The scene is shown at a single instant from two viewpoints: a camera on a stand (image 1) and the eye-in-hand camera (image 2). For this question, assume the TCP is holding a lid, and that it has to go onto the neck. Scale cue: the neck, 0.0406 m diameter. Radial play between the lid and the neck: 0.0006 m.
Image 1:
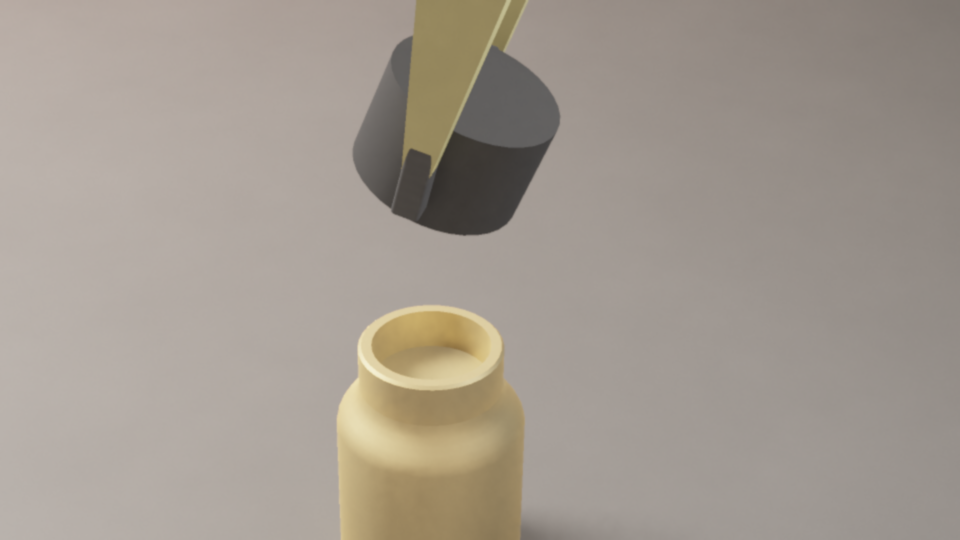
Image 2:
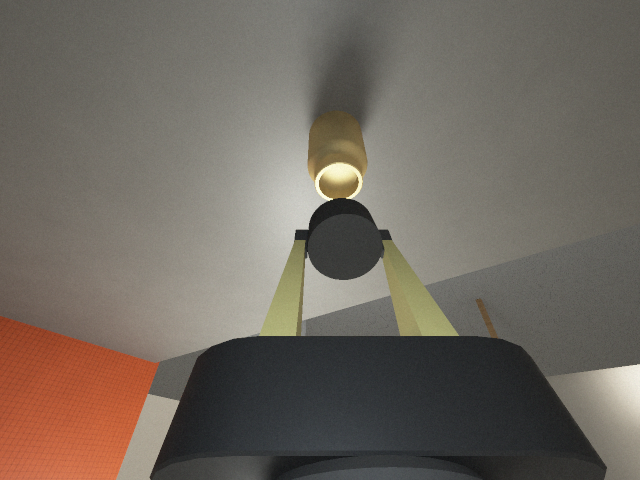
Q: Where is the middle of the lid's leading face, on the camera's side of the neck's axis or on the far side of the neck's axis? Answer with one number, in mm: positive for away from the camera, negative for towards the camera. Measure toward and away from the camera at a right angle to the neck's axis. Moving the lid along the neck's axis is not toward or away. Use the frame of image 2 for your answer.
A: -1
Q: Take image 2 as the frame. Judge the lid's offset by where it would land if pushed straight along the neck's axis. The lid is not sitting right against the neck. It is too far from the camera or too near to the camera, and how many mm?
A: Too near to the camera, by 1 mm.
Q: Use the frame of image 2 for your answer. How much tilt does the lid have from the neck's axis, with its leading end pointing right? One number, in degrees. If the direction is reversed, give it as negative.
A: -3
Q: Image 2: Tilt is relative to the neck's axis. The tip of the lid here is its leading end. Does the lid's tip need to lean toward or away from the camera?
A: It needs to lean toward the camera.
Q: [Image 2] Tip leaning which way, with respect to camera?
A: Away from the camera.
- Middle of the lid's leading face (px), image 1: [434, 176]
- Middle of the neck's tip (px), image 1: [431, 344]
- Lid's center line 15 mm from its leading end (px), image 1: [455, 132]
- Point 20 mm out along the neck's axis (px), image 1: [431, 283]
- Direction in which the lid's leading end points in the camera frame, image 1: [-0.37, 0.72, 0.59]
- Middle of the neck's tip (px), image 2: [338, 183]
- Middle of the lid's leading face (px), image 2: [340, 228]
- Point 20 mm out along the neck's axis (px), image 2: [339, 199]
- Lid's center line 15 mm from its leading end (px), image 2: [342, 238]
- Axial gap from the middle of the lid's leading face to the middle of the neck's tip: 53 mm
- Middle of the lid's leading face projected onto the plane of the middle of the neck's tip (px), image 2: [337, 183]
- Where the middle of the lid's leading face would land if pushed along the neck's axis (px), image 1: [434, 342]
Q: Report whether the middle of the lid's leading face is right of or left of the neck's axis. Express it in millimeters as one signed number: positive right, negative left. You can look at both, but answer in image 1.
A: 1
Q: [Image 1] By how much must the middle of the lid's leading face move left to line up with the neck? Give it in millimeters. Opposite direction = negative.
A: 1
